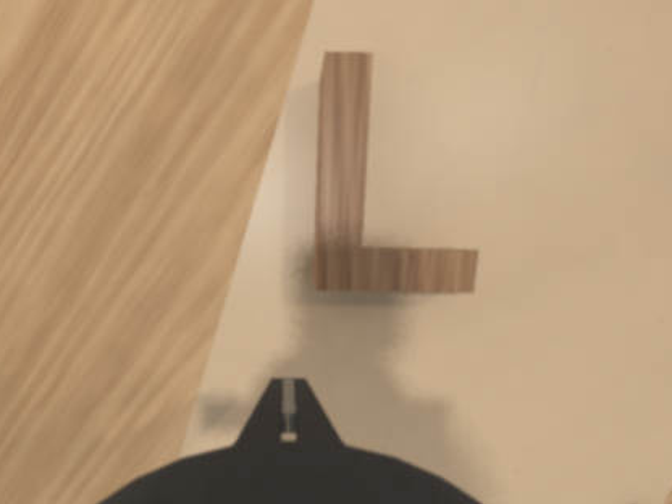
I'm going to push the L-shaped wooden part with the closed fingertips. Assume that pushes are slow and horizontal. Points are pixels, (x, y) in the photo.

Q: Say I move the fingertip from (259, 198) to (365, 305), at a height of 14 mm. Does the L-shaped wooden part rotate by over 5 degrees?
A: Yes
